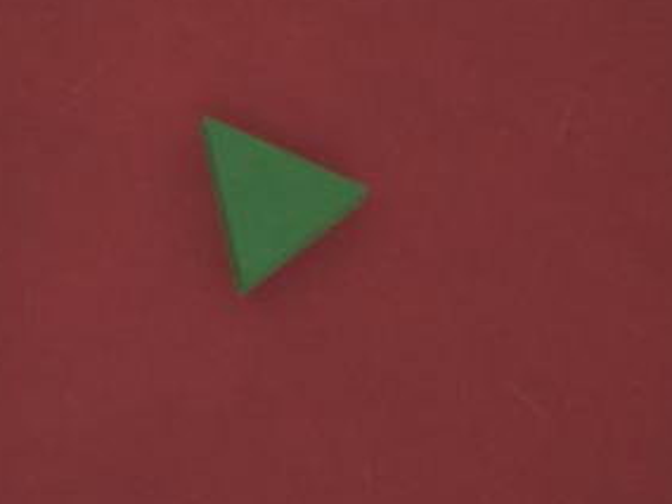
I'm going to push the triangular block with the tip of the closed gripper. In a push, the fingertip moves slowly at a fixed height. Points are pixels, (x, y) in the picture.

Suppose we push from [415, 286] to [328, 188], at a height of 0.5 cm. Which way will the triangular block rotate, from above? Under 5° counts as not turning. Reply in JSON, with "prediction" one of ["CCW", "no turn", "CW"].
{"prediction": "CCW"}
